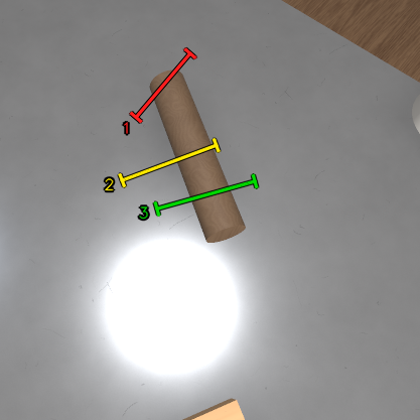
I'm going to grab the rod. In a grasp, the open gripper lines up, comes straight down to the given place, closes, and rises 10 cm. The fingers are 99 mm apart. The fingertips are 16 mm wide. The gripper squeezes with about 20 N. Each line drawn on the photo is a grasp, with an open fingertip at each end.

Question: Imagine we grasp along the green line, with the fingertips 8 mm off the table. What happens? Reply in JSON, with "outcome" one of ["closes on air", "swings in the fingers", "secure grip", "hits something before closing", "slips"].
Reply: {"outcome": "secure grip"}
